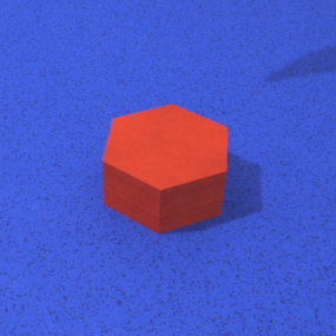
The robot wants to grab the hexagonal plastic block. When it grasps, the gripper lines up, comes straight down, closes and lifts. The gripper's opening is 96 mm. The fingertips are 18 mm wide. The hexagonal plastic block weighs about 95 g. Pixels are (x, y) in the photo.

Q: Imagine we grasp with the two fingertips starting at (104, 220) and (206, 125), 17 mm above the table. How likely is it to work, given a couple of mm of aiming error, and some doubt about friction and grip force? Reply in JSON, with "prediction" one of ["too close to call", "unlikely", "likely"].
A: {"prediction": "likely"}
